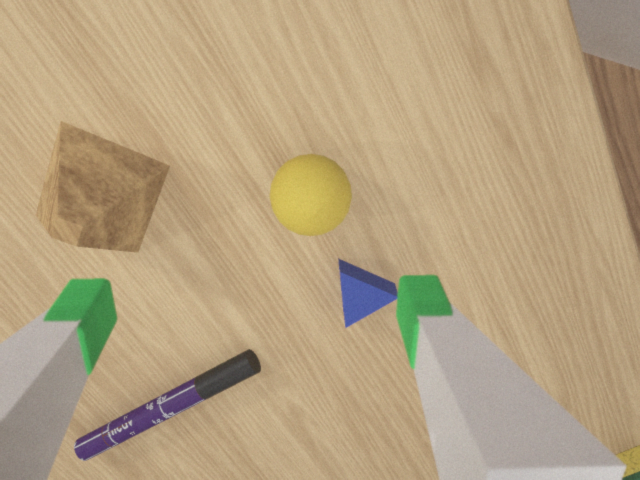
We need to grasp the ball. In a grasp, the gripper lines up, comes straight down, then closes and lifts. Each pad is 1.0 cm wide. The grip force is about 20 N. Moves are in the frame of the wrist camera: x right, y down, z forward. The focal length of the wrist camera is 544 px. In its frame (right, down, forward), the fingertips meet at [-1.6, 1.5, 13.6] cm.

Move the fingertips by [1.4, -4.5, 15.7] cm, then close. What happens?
It's held firmly, and lifts cleanly.
